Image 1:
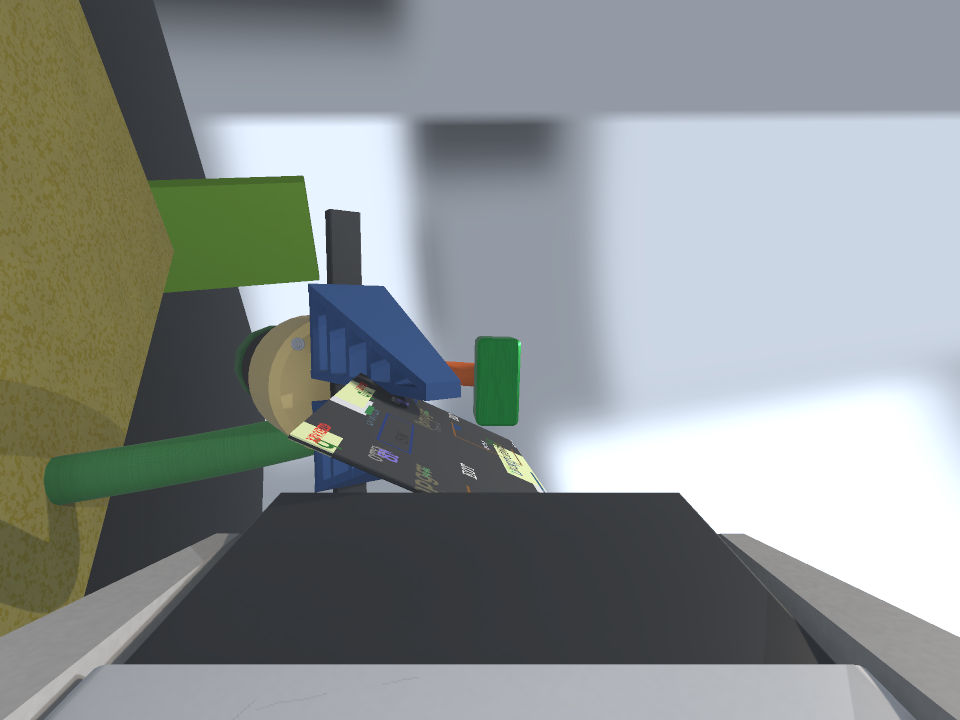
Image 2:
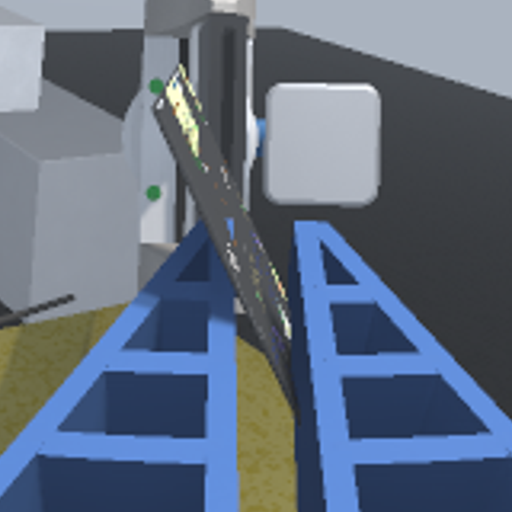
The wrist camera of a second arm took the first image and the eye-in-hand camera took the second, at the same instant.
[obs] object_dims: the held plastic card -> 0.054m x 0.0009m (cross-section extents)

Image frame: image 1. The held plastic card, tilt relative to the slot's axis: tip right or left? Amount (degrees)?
Right, 6 degrees
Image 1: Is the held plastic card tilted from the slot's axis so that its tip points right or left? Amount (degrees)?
Right, 6 degrees
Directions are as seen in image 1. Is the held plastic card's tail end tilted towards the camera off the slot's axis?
No
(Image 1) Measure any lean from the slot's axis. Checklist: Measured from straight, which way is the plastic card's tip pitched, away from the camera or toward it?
The tip is pitched 5° toward the camera.
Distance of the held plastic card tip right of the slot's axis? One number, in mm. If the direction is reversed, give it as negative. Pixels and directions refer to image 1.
-5.0
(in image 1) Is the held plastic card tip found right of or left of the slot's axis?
Left
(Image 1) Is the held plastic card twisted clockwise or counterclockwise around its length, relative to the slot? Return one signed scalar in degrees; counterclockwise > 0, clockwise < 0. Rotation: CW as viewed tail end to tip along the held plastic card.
+26
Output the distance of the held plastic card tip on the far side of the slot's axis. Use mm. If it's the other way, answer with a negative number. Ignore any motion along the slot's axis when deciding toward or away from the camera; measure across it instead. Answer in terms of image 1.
-0.6
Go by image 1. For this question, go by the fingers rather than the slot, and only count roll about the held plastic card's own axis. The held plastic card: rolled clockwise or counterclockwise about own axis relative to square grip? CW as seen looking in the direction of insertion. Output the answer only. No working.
Counterclockwise
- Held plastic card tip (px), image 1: (449, 504)
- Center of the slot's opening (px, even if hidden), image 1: (479, 518)
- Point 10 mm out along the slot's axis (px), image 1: (479, 491)
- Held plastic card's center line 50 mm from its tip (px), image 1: (440, 433)
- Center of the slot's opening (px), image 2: (226, 156)
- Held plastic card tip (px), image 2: (231, 180)
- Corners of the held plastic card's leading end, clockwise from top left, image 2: (179, 71), (183, 70), (280, 284), (276, 285)
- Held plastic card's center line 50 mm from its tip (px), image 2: (239, 238)
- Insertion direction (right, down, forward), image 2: [-0.06, 0.08, 0.99]
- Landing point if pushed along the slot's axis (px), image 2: (230, 179)
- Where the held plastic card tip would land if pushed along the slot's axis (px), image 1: (448, 512)
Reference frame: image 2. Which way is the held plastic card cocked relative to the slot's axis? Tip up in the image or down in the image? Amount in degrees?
Up, 6 degrees
